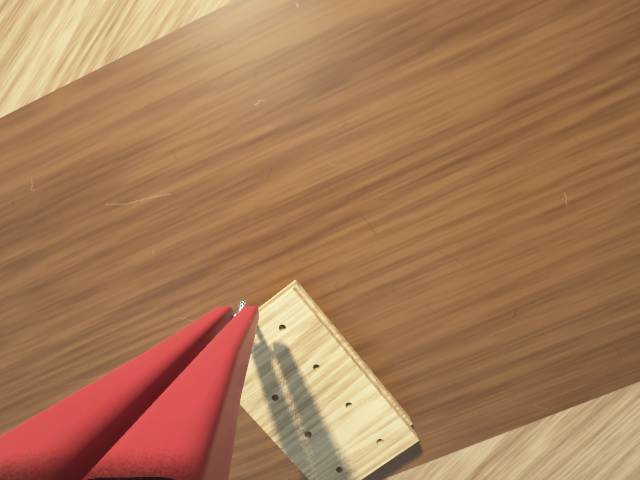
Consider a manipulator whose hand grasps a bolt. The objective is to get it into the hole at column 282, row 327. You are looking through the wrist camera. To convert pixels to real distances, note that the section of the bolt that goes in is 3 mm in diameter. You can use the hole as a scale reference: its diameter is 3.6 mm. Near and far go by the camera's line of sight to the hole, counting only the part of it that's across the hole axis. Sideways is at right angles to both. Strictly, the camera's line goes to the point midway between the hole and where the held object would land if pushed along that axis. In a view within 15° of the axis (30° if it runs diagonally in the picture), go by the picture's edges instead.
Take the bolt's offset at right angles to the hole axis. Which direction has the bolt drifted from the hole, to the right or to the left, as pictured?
It has drifted to the left.
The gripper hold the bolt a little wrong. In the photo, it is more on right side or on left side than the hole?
Left side
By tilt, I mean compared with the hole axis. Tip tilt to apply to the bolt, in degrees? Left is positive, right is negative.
-6.9°
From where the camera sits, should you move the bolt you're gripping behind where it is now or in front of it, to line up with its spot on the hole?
Behind
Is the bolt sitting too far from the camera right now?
No
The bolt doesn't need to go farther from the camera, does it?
Yes, it does.
